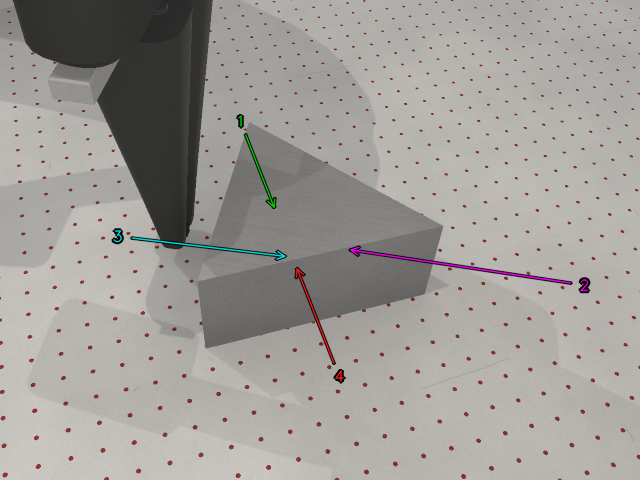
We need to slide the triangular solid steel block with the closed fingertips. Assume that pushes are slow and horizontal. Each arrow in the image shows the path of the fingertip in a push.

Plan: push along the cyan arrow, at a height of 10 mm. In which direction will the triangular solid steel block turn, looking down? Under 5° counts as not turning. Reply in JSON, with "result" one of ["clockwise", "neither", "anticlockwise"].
{"result": "neither"}
